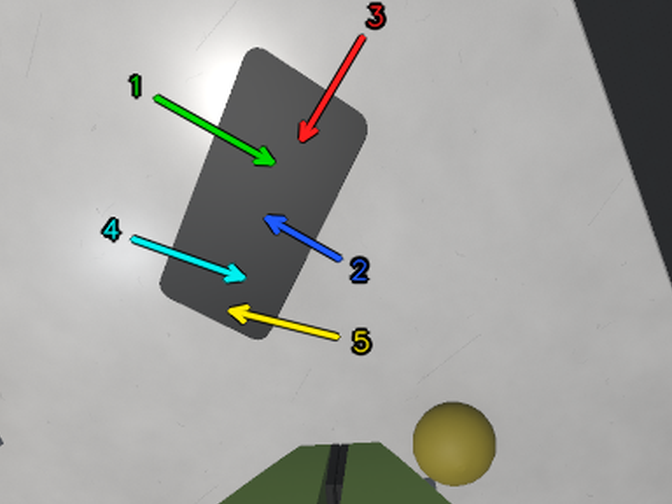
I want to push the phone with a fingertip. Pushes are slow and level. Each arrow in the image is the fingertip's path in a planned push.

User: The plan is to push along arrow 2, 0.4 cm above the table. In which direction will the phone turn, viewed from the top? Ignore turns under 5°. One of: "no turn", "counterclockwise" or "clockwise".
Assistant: no turn
